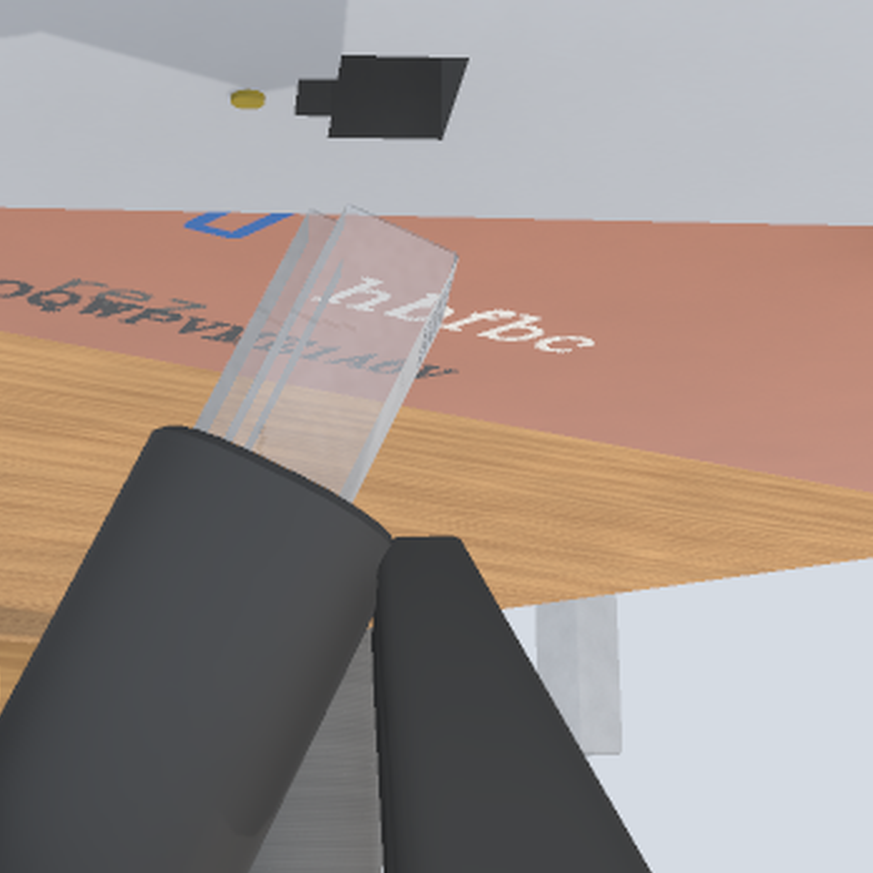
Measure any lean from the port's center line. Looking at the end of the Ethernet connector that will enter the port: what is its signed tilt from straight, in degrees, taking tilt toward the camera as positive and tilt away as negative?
-3°

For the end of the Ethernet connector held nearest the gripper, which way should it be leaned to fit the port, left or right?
right

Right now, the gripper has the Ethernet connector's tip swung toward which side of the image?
Right

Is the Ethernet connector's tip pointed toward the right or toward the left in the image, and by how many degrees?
Toward the right, 26°

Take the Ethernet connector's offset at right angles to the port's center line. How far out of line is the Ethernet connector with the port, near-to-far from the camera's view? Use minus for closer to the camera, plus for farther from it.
-0.8 mm

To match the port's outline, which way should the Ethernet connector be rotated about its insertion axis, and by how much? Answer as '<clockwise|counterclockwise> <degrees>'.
clockwise 3

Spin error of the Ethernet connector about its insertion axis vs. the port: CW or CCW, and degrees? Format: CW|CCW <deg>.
CCW 3
